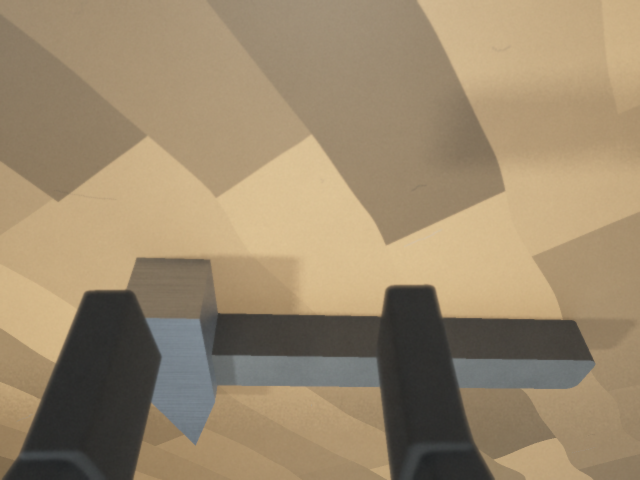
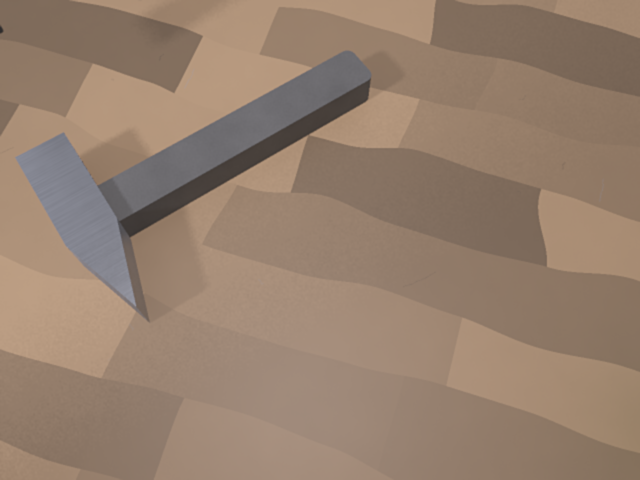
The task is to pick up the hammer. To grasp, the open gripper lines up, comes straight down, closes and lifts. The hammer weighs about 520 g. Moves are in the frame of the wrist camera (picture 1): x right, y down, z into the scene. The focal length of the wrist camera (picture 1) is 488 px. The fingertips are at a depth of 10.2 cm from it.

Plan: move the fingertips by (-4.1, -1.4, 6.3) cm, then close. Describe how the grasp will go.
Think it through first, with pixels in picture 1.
Open fingertips: (91, 251) and (234, 249)
Their height above the table: 1.0 cm
Way in: clear.
Between the pads: nothing. They close 0.3 cm to the side of it.
Answer: The fingers miss it, and close on air.
